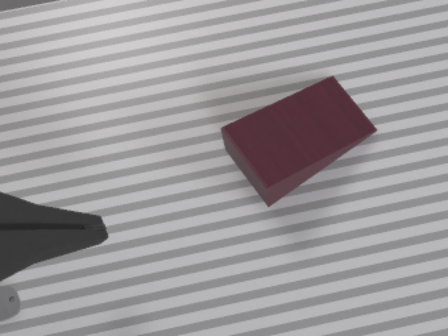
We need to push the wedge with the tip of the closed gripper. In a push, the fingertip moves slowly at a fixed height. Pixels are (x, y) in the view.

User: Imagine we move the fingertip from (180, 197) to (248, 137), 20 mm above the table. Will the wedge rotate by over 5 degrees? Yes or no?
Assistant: Yes
